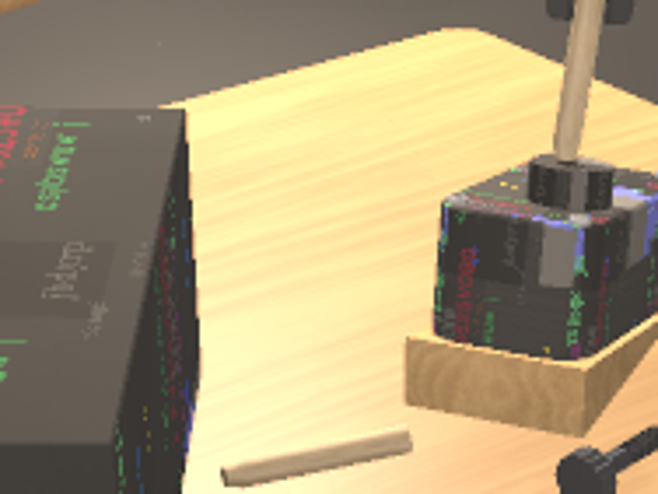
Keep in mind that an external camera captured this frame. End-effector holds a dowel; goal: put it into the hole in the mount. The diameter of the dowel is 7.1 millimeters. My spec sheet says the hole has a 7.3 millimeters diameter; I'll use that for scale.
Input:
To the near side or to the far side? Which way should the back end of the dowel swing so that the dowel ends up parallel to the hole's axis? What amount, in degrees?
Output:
Unclear from this view: somewhere between 15.0° to the near side and 13.0° to the far side. I'd look again from closer, or from another side.

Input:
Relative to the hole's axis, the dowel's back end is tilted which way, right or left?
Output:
Right

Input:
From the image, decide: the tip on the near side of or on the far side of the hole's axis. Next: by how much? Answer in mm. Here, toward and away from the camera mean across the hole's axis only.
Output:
Hard to tell from this view: somewhere between 8.0 mm to the near side and 12.0 mm to the far side. A closer look or another angle would help.

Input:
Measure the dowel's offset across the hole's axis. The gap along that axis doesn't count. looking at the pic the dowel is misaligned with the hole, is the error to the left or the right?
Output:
to the left

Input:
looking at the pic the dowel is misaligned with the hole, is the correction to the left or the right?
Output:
to the right
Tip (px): (564, 158)
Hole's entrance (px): (572, 163)
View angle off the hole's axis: 79.4°
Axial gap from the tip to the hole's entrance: 1.4 mm
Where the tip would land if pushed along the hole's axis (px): (563, 164)
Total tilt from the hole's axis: 4.7°
